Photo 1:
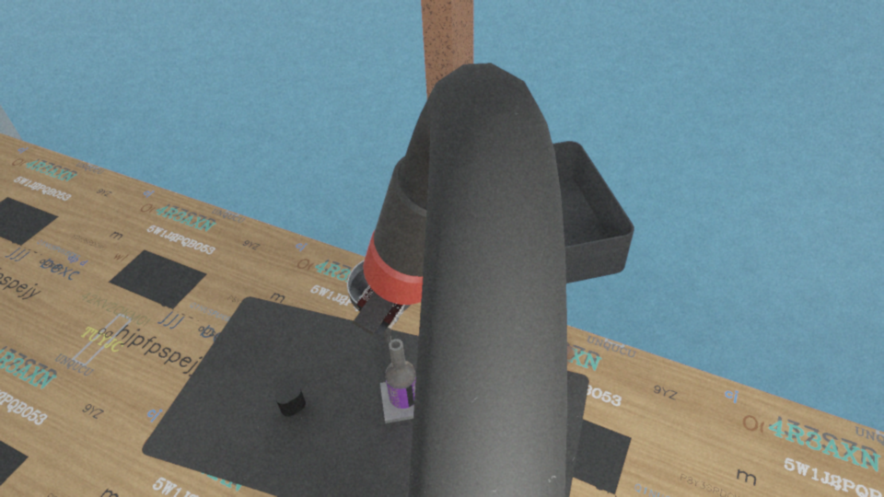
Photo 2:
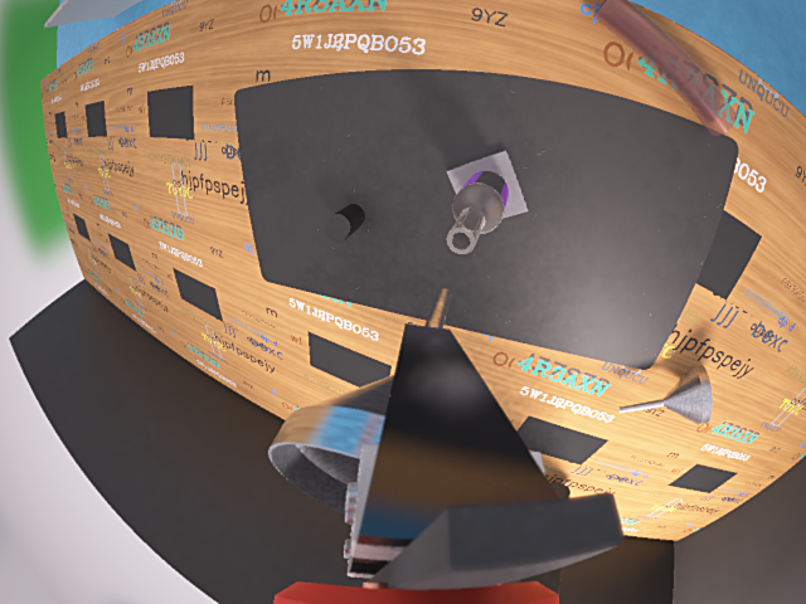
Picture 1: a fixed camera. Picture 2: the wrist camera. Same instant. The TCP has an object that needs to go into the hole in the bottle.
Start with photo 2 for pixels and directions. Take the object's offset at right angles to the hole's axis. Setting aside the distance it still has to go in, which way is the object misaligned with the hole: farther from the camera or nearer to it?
Farther

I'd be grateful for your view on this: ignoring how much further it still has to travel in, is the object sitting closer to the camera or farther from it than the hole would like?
farther

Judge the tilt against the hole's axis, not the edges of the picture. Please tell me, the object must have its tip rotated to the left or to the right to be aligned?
To the right.

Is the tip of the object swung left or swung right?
It's swung left.
